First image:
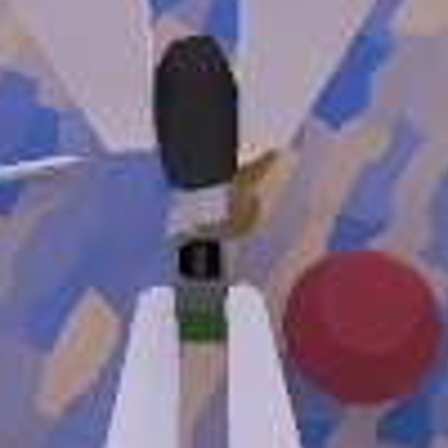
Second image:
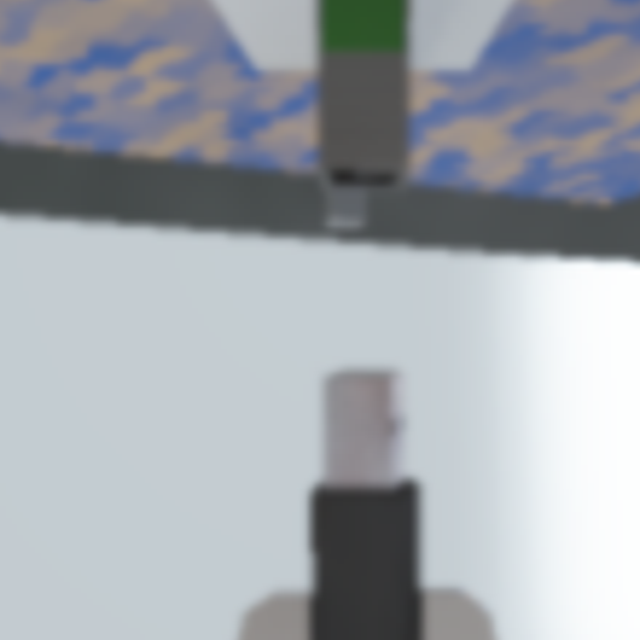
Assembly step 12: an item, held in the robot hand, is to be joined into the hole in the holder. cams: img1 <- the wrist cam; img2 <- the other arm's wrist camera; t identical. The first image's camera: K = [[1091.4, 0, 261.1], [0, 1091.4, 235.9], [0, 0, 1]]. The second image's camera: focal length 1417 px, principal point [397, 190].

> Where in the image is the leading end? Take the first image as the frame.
[198, 205]
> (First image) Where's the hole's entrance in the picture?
[200, 259]
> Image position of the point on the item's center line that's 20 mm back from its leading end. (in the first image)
[197, 130]
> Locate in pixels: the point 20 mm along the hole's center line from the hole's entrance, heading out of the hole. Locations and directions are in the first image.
[199, 215]
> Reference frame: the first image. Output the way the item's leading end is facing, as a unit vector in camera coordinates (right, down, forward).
[-0.03, 0.54, 0.84]
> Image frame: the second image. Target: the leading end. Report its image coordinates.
[365, 372]
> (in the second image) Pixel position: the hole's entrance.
[364, 178]
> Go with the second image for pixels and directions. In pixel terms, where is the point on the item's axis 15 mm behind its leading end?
[366, 511]
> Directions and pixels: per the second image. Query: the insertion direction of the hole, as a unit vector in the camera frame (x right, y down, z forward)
[-0.01, -0.98, 0.22]
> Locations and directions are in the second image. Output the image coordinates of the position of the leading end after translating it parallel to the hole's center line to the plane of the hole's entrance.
[364, 181]
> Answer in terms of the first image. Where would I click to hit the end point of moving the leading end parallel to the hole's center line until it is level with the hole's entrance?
[199, 253]
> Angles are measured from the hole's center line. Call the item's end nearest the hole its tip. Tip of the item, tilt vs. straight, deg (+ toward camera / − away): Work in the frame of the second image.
9.7°
